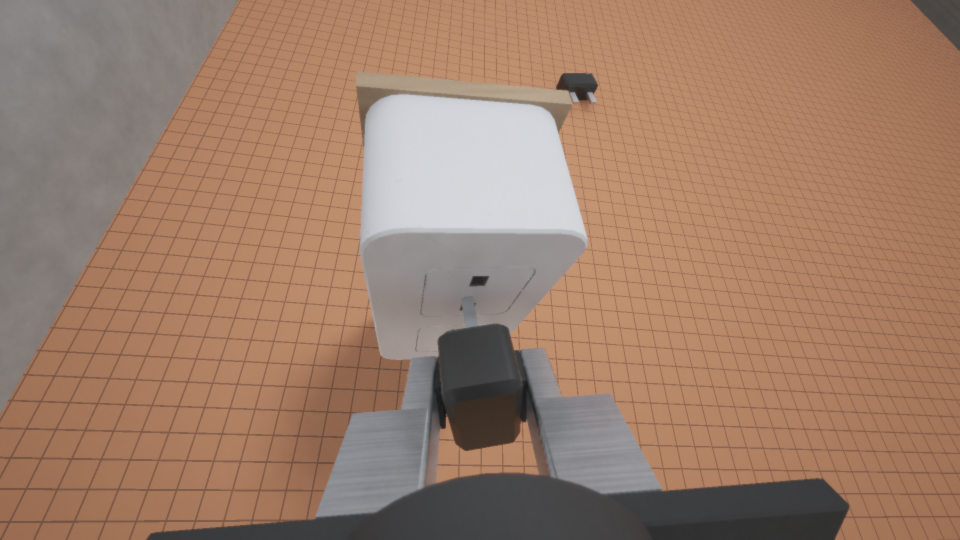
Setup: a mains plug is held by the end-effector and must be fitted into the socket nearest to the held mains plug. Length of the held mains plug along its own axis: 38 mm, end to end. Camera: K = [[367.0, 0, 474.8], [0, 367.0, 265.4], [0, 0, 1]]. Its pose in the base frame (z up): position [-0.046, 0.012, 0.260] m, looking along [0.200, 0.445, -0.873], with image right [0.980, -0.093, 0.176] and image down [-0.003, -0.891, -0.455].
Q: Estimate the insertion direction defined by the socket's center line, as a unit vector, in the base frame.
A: [-0.01, 1.00, 0.00]
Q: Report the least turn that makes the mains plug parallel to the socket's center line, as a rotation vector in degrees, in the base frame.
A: [19, 0, 1]
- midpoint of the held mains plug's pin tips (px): [469, 321]
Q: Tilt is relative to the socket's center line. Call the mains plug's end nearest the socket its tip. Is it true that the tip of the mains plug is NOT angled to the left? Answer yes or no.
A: no
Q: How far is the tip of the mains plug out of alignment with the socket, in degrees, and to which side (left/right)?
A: 3 degrees, left
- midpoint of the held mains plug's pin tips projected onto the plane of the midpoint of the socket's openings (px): [468, 309]
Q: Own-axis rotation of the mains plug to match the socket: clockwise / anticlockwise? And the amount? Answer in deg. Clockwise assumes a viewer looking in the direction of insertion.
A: clockwise, 12°
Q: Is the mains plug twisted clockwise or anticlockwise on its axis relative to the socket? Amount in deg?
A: anticlockwise, 12°
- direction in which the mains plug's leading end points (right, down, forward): [-0.14, -0.69, 0.71]
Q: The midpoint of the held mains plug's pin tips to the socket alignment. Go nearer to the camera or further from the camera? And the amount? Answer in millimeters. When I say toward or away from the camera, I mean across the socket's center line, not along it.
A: nearer, 13 mm
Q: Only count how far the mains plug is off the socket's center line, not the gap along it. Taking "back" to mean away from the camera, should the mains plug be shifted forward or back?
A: forward
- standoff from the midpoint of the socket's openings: 5 mm
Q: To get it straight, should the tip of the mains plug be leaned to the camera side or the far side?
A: Lean it 19° to the camera side.
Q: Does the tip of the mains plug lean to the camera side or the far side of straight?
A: It leans to the far side, by 19°.
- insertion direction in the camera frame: [-0.10, -0.89, 0.44]
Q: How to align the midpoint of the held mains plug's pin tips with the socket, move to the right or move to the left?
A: right
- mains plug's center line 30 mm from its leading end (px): [482, 400]
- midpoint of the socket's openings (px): [472, 295]
